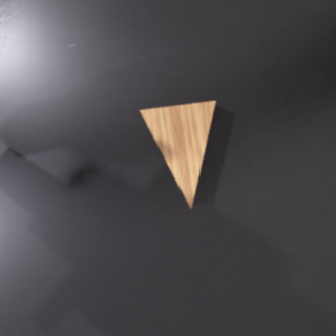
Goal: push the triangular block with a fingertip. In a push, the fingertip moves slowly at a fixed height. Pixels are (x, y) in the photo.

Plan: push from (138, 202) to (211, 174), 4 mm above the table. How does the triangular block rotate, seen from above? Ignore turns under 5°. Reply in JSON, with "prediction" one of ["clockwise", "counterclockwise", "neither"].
{"prediction": "counterclockwise"}
